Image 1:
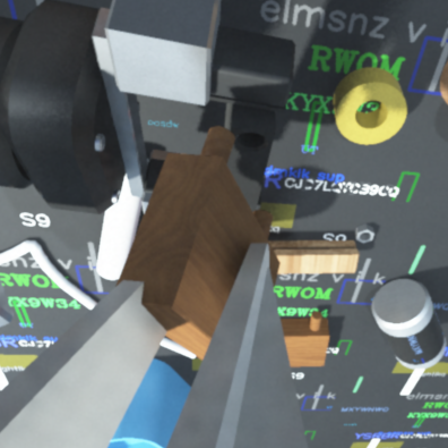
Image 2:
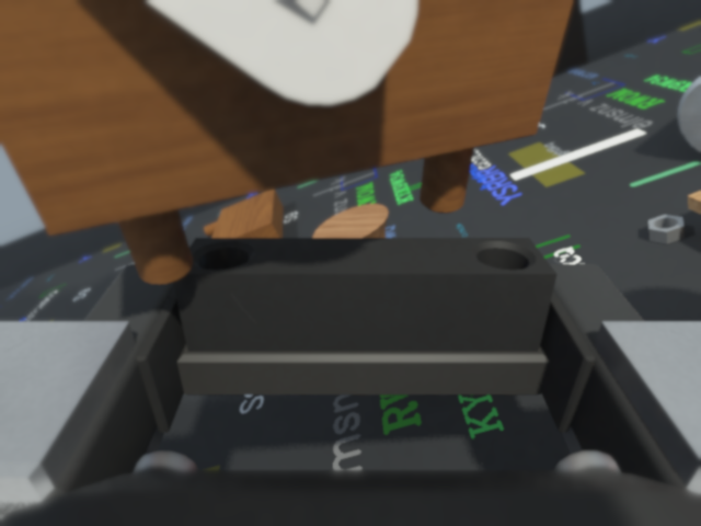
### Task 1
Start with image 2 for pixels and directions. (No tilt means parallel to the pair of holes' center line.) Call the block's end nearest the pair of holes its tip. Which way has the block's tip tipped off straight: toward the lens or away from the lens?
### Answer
Away from the lens, by 12.1°.
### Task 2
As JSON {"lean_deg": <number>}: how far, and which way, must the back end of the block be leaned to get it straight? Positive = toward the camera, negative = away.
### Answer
{"lean_deg": -12.1}
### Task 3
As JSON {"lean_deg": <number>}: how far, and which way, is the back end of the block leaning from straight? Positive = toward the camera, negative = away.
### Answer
{"lean_deg": 12.1}
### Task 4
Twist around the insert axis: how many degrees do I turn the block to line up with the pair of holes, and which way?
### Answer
22.2°, clockwise
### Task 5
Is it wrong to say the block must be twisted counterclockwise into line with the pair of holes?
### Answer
Yes
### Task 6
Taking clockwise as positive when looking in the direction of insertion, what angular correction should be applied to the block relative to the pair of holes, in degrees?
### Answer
22.2°
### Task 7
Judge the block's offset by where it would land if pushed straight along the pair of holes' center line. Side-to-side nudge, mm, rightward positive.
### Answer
7.6 mm
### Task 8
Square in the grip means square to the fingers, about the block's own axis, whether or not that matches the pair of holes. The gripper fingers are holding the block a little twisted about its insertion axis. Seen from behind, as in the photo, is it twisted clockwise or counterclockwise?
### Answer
Counterclockwise
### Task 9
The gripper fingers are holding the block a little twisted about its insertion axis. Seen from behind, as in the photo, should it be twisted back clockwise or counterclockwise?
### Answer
Clockwise
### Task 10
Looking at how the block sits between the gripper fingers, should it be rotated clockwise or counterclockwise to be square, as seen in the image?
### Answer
Clockwise
